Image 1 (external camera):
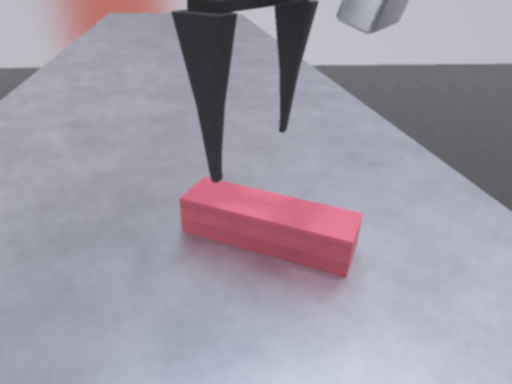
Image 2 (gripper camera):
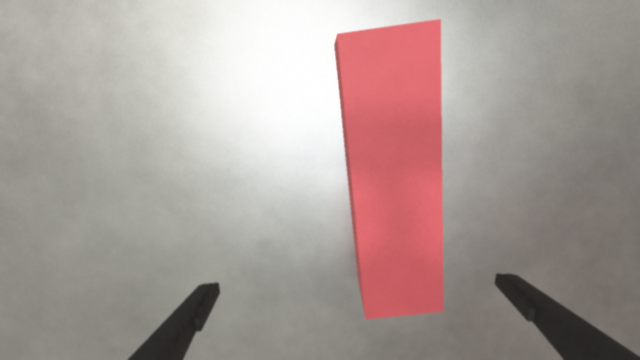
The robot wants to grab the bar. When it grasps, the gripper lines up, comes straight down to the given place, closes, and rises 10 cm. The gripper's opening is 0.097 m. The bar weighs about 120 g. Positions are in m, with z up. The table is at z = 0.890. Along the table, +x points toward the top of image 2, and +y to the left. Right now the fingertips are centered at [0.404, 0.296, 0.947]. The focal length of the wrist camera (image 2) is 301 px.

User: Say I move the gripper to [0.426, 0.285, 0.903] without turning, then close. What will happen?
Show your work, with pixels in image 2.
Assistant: Open fingertips: [267, 190] and [472, 182]
Their height above the table: 0.013 m
Way in: clear.
The fingers overlap it by 0.017 m from their tips.
Width at the pads: 0.037 m
Once gripped, the pads press on it head-on.
Weight: about 120 g
Center of mass: [389, 181], 0.003 m horizontally from the middle of where it's gripped
The pads can hold that.
Answer: It's held firmly, and lifts cleanly.

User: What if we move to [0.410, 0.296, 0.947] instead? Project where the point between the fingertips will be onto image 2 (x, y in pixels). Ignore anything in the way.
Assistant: [356, 269]

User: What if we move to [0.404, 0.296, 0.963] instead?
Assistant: [362, 315]

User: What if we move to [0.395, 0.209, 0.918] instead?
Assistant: [538, 261]
